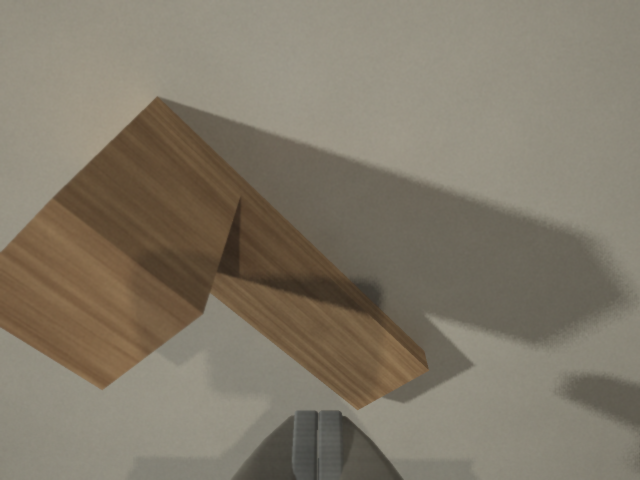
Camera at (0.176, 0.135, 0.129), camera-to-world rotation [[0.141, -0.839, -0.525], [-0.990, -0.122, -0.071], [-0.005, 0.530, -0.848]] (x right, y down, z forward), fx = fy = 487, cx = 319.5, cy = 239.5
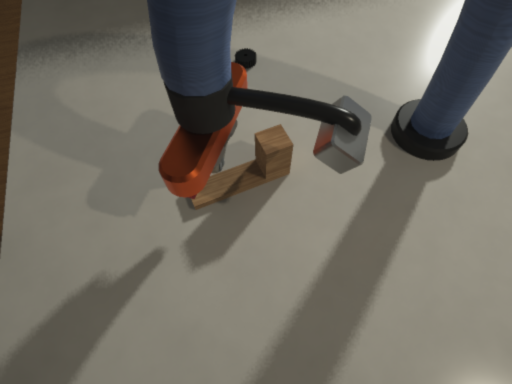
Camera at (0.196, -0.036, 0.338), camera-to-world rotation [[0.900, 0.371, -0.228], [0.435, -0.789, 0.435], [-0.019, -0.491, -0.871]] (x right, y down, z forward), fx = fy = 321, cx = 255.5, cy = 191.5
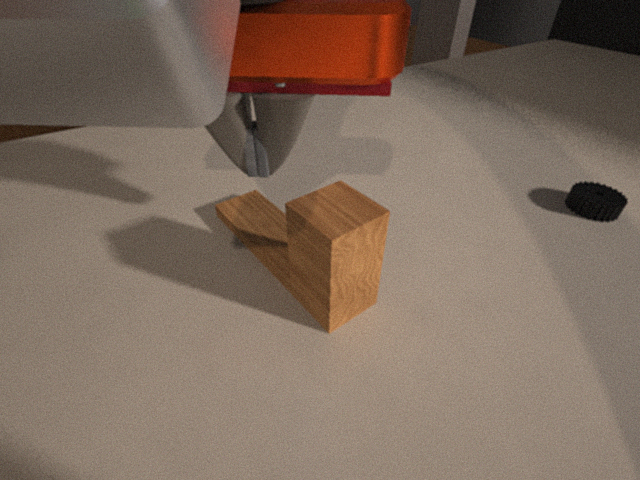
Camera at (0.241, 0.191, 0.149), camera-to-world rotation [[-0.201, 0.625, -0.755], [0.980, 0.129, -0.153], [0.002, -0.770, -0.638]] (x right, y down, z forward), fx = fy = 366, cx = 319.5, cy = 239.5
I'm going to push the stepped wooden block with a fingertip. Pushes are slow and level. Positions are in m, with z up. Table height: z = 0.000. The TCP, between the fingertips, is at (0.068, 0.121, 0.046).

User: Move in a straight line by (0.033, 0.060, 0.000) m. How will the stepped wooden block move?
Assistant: It slides, and turns clockwise by about 30° (seen from above).

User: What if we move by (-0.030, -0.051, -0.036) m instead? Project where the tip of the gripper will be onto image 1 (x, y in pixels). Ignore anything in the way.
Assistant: (445, 406)

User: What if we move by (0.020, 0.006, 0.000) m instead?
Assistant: (303, 368)

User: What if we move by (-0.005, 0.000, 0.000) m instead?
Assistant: (315, 437)
